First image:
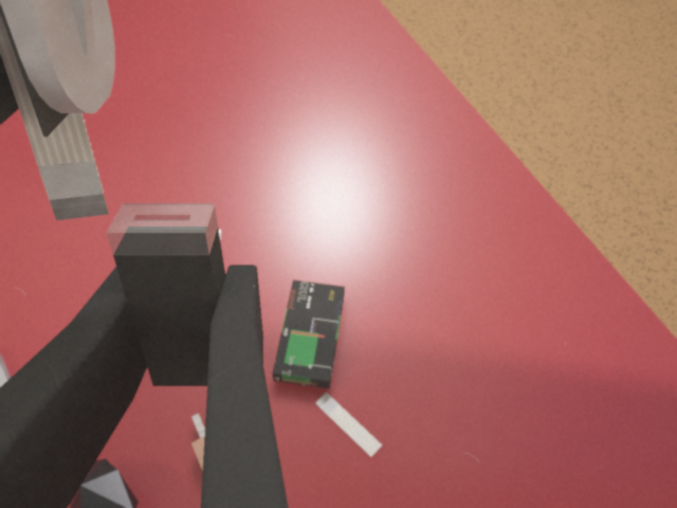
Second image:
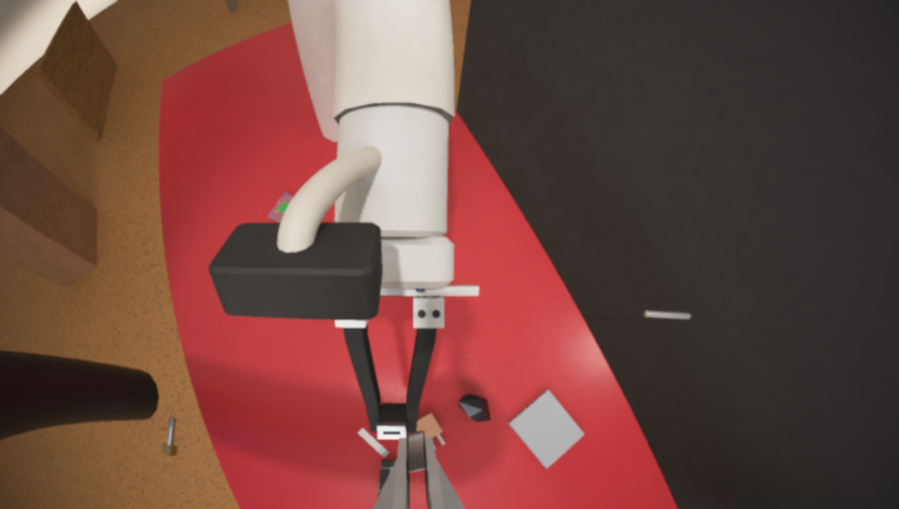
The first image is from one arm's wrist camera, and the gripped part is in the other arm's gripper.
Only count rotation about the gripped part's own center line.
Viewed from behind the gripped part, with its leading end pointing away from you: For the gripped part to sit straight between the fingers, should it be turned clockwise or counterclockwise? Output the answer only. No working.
clockwise

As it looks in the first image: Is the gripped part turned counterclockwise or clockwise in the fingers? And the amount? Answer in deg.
15 degrees counterclockwise

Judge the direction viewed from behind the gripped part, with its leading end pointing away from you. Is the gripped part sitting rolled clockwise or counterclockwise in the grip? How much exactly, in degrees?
15 degrees counterclockwise
